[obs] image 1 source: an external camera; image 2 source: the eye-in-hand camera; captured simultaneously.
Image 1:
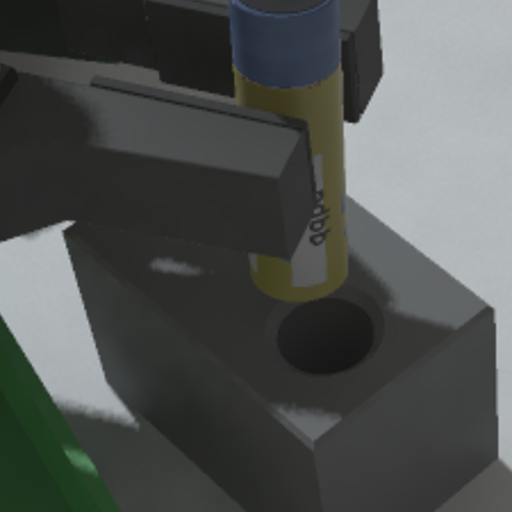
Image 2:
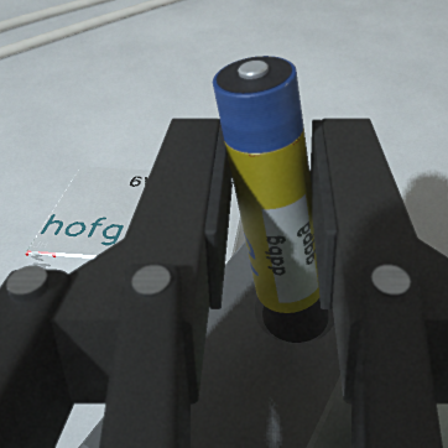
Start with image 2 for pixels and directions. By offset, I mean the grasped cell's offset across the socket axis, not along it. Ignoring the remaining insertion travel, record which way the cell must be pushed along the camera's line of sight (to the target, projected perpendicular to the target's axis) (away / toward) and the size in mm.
Away, 4 mm

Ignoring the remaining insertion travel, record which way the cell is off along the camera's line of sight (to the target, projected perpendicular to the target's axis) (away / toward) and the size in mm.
Toward, 4 mm

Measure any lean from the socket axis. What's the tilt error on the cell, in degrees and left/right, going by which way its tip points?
8° right

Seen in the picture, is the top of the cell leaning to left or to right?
left

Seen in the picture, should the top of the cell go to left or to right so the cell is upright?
right

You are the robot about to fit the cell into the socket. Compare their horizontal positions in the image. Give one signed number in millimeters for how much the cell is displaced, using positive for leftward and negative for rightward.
+1 mm

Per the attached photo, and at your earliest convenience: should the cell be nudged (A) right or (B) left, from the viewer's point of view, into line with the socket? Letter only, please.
A
